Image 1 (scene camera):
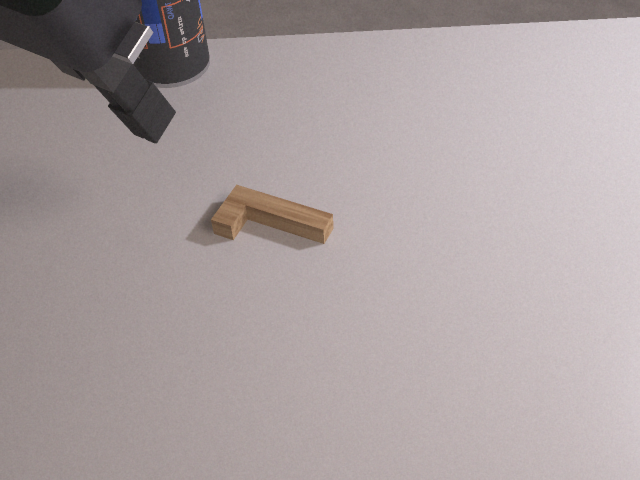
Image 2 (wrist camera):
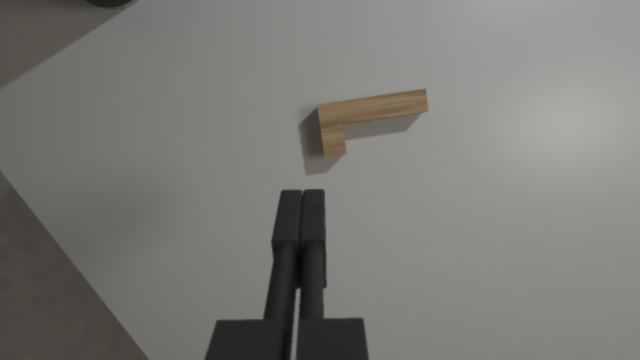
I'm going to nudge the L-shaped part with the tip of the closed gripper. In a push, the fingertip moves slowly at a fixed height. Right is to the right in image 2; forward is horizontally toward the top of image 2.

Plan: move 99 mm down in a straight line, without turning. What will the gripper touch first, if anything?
Nothing
